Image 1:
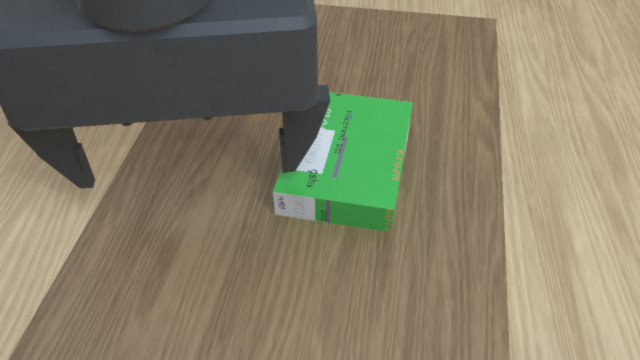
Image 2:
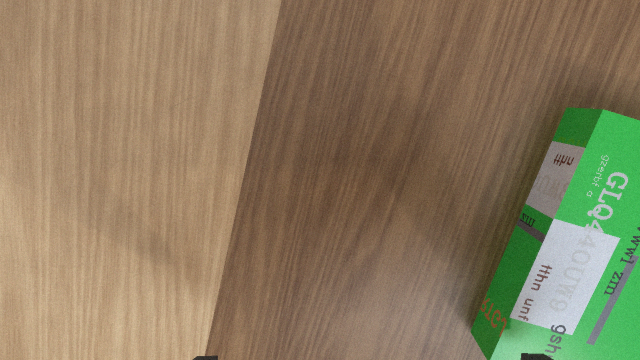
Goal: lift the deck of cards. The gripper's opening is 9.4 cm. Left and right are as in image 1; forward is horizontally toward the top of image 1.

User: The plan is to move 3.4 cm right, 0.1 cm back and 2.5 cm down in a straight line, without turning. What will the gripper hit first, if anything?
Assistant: The deck of cards
